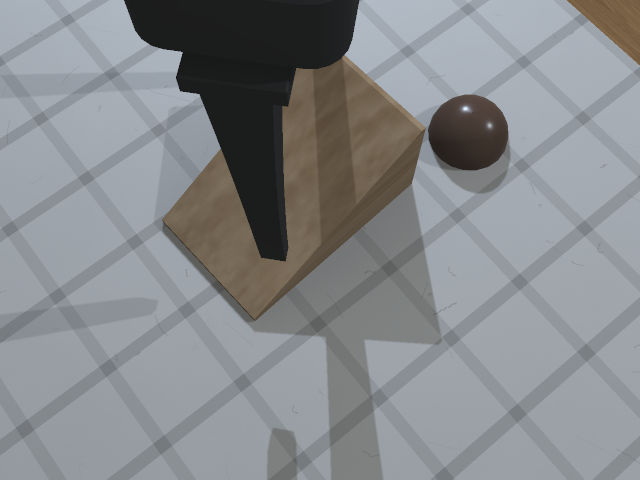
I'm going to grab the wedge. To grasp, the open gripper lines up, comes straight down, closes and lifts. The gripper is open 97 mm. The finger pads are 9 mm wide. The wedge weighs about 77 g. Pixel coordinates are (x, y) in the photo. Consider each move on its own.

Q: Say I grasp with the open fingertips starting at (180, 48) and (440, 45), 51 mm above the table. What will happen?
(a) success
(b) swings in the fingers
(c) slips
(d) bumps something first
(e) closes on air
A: e

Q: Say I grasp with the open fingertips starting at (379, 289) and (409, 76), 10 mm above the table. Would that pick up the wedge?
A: No
